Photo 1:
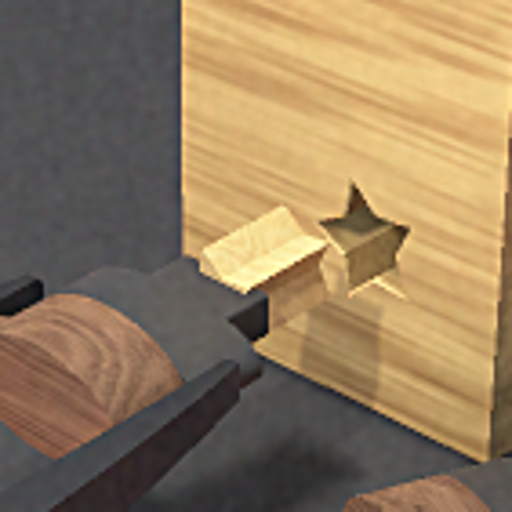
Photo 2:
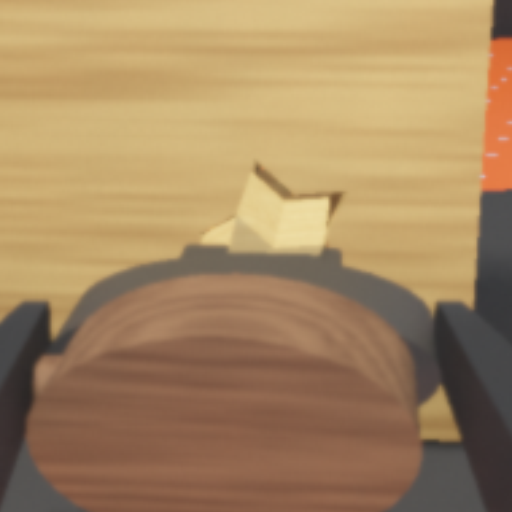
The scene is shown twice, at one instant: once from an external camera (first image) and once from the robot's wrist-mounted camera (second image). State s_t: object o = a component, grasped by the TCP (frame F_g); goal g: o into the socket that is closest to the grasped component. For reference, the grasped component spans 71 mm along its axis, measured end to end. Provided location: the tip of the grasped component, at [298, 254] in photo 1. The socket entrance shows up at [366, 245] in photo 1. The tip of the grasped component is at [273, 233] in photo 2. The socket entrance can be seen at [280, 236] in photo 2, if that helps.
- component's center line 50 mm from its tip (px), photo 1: [120, 354]
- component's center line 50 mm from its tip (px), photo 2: [241, 361]
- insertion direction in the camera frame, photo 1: [0.70, -0.40, 0.60]
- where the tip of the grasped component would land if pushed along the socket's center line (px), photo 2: [280, 200]
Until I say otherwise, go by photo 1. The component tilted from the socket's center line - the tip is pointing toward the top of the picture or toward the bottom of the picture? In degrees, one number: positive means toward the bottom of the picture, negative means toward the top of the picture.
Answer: -1
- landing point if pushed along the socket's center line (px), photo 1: [367, 217]
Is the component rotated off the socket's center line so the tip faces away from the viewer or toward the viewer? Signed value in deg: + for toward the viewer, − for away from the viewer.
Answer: +2
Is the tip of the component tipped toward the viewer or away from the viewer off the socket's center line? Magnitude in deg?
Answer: toward, 2°
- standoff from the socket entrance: 21.4 mm
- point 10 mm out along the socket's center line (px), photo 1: [334, 262]
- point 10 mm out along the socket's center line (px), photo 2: [276, 252]
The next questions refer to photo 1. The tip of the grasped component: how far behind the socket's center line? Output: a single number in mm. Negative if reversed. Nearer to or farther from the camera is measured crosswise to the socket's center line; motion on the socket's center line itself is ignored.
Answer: -4.4
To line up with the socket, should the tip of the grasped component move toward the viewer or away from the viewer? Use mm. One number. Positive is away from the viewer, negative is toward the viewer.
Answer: +4.4
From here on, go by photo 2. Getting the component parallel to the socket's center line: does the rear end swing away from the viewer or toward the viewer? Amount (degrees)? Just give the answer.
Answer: toward, 2°
